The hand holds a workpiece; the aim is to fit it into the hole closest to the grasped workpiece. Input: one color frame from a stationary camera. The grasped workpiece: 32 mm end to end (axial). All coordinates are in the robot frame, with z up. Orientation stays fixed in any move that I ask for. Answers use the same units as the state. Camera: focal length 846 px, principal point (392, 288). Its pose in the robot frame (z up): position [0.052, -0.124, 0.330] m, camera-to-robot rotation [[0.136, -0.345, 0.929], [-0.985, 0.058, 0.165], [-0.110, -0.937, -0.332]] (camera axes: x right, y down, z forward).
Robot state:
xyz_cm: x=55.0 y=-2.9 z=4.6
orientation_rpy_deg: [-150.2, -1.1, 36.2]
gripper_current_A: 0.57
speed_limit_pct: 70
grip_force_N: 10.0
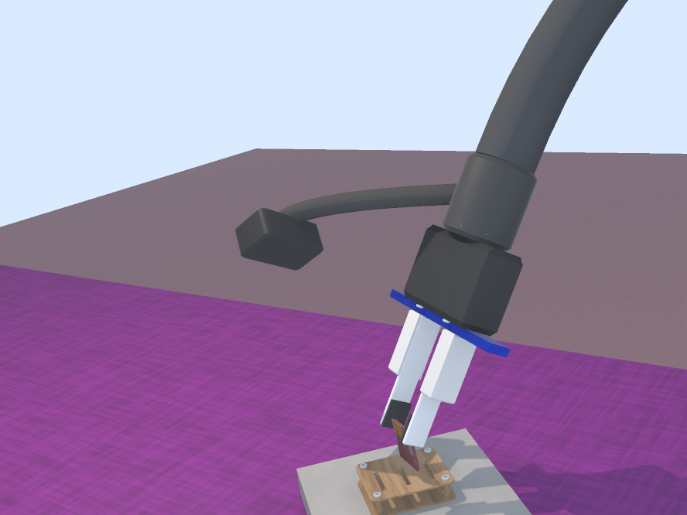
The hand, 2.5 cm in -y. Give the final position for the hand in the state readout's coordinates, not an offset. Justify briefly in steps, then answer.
Now at x=55.0 y=-2.9 z=4.6
Move by x=0.0 y=-2.5 z=0.0
x: 55.0 + 0.0 = 55.0
y: -2.9 - 2.5 = -5.4
z: 4.6 + 0.0 = 4.6
Answer: x=55.0 y=-5.4 z=4.6
